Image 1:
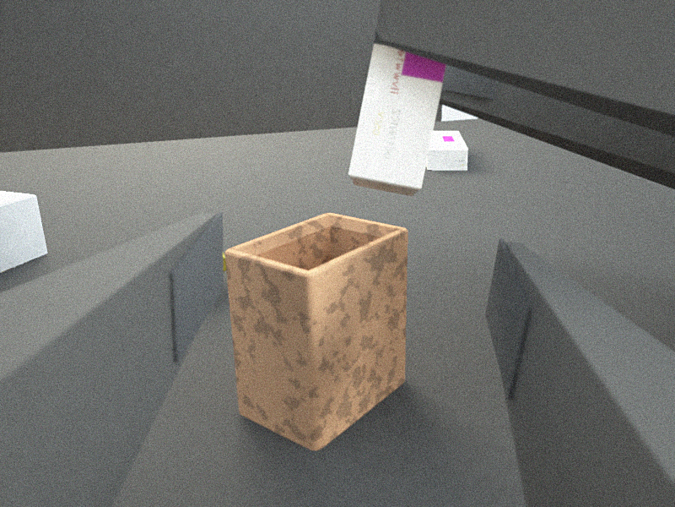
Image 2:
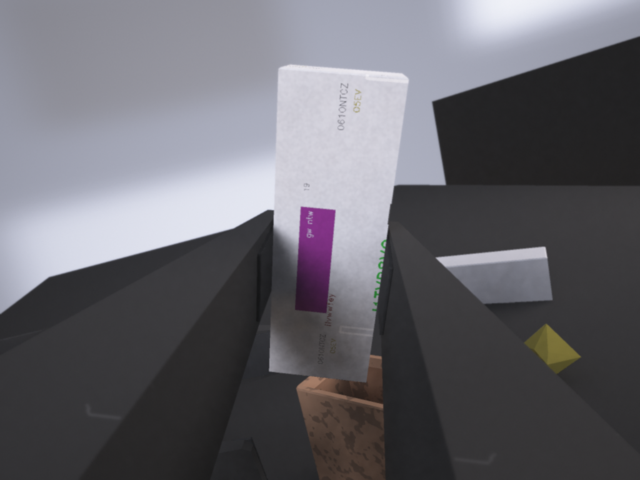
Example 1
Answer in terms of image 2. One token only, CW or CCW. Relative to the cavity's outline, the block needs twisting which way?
CW

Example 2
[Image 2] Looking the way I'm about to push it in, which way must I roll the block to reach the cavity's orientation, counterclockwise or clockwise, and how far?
Clockwise, 33°.

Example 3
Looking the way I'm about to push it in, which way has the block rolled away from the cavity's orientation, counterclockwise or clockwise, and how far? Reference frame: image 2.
Counterclockwise, 33°.

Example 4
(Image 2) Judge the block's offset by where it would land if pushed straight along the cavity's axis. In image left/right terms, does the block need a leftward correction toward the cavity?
No

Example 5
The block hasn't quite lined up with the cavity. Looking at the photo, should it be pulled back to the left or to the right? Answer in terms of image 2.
It should be pulled back to the right.

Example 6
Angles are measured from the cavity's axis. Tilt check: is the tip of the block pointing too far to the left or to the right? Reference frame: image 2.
left

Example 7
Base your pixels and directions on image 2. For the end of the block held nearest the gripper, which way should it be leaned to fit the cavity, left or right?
left

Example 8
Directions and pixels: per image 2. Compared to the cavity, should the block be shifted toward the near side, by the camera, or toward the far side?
Toward the far side, 12.1 mm.

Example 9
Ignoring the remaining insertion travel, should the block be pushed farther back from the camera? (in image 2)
Yes.

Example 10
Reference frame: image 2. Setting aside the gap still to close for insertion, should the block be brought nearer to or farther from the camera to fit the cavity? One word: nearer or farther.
farther

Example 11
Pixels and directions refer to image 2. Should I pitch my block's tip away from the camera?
No.

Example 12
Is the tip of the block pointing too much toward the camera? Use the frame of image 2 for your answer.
No

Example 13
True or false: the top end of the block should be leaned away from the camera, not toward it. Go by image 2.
True
